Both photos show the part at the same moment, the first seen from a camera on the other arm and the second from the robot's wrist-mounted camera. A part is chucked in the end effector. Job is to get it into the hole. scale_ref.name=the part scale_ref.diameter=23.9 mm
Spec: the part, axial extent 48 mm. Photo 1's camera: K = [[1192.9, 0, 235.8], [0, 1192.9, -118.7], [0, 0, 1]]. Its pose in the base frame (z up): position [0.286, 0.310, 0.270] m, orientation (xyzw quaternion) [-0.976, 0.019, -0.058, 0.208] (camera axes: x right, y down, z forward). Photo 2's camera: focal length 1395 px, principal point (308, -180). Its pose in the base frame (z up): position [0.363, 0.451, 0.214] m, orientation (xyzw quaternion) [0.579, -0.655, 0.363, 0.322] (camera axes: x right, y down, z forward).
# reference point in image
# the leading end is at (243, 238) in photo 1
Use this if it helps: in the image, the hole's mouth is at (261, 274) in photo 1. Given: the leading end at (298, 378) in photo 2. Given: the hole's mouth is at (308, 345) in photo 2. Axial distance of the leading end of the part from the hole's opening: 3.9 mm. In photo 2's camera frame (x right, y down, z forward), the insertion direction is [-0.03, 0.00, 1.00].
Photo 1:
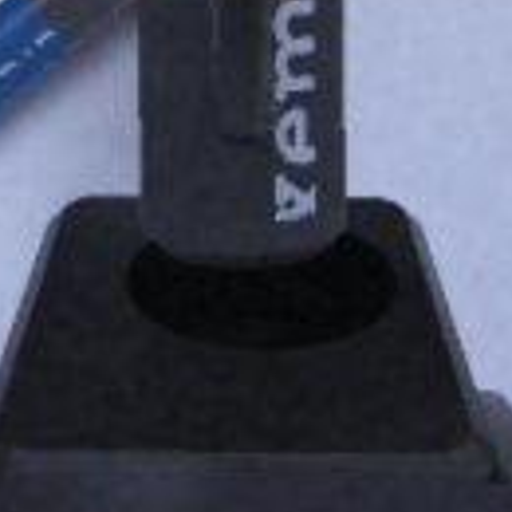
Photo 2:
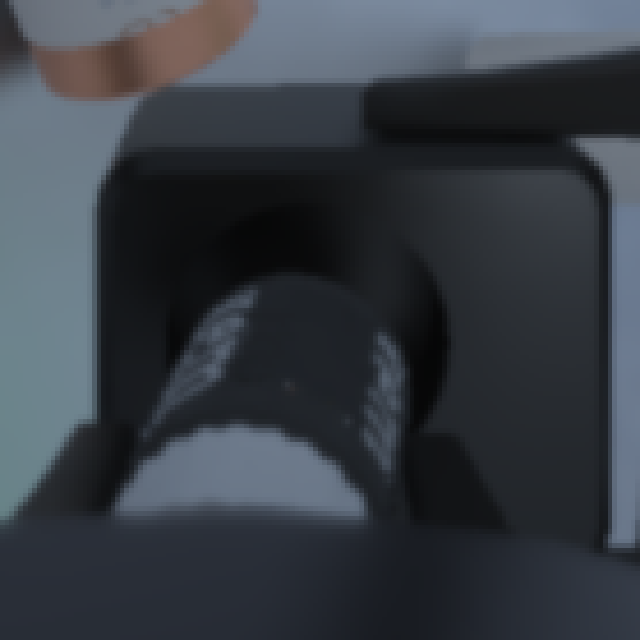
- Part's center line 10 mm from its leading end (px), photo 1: (242, 152)
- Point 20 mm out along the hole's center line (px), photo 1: (263, 110)
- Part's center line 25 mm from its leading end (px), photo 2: (264, 493)
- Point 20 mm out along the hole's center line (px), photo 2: (315, 422)
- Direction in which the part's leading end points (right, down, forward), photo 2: [0.12, -0.02, 0.99]
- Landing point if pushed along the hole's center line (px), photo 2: (297, 364)
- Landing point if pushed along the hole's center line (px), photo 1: (243, 269)

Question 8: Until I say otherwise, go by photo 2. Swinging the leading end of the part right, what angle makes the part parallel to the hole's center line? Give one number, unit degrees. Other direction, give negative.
-9

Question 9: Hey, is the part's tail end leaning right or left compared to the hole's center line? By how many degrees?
Left, 9 degrees

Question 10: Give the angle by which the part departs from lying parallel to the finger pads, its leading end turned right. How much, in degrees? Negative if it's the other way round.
7

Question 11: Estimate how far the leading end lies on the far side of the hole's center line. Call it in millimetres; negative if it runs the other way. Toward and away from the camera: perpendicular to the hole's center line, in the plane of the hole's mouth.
2
